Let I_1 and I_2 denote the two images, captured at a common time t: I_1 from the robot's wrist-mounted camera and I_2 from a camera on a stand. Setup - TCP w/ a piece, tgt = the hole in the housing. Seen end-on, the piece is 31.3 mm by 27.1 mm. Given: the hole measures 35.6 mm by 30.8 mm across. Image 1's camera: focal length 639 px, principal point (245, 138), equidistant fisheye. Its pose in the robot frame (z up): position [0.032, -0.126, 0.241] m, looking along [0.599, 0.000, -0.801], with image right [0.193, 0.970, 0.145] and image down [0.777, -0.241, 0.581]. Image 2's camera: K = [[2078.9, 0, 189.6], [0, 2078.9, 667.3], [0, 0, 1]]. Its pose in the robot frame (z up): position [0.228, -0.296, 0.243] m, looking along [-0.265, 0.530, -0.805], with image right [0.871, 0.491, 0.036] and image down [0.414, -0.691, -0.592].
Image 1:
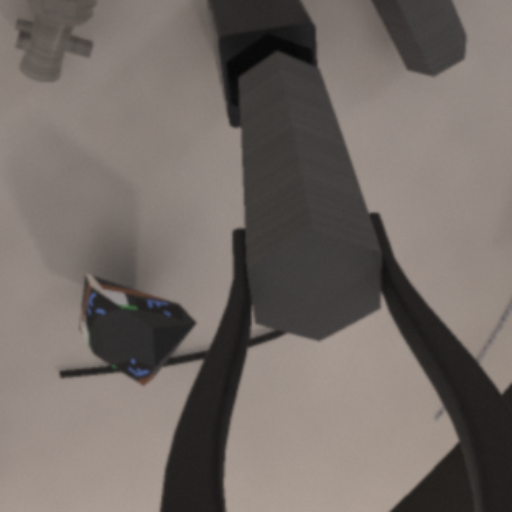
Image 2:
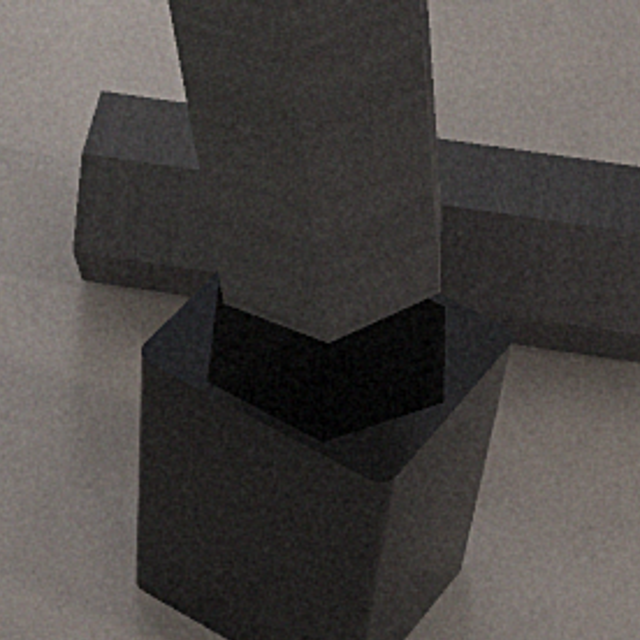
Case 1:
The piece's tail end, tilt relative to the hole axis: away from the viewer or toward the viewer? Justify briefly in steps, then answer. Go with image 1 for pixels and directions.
Tip at (281, 94)
50 mm back along its center line: (295, 170)
If it were straight, that would be at (315, 189)
The difference has a component of 23.3 px toward the viewer
At about 2.73 px/mm, that's 23.3 / 2.73 = 8.5 mm
Its tail end leans asin(8.5 / 50) = 10° that way, so its tip points away from the viewer
Answer: toward

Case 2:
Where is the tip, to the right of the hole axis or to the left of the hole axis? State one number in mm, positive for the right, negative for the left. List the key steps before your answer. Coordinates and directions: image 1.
Tip at (281, 94), hole at (271, 77)
Gap along the axis ≈ 14.1 mm
Pushed straight in, it lands at (273, 73)
Its miss has a component of 3.7 px to the right
Scale that way ≈ 2.81 px/mm
Offset = 3.7 / 2.81 = 1.3 mm
Answer: 1.3

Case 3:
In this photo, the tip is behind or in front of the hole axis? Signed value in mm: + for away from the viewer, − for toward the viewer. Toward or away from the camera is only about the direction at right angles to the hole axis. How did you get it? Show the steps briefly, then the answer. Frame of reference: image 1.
Image 1: tip at (281, 94), hole at (271, 77)
Image 2: tip at (333, 254), hole at (328, 343)
Let g be the gap along the axis, d the offset away from image 1's camera, and s the offset to the right in image 1
s ≈ 1.3 mm
In image 1 it looks 6.6 mm out along the axis: 0.53 g + 0.85 d = 6.6
In image 2 it looks 11.2 mm out along the axis: 0.71 g - 0.18 d + 0.68 s = 11.2
Solving: g = 14.2 mm, d = -1.1 mm
Answer: -1.1

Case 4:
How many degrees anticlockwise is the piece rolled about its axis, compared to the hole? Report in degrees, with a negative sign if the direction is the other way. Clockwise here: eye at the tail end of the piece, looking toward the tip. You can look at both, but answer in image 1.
0

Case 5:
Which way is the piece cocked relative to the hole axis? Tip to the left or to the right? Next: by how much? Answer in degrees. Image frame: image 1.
4° right
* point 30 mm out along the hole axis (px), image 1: (287, 124)
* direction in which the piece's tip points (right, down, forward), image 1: [-0.03, -0.47, 0.88]
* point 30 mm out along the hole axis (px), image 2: (351, 165)
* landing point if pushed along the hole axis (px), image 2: (324, 334)
